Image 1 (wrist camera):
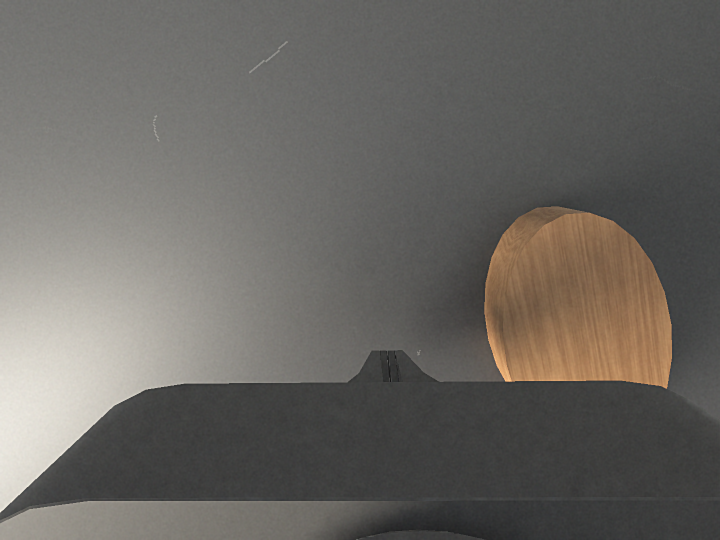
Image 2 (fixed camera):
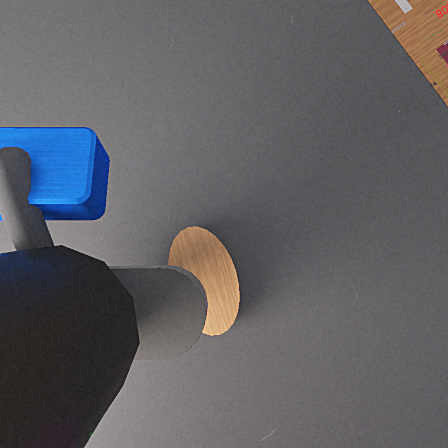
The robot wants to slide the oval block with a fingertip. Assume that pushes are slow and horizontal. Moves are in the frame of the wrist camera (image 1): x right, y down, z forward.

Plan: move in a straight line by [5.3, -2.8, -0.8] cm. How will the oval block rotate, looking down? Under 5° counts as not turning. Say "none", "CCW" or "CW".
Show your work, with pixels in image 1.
The push goes from [387, 370] to [567, 283].
In image 1, it goes mostly right.
The center of mass is at [571, 332]. Projected to the push's height, it's at [578, 338].
The push's line passes above the center of mass.
Pushing right, above the center of mass, turns it clockwise.
Answer: CW
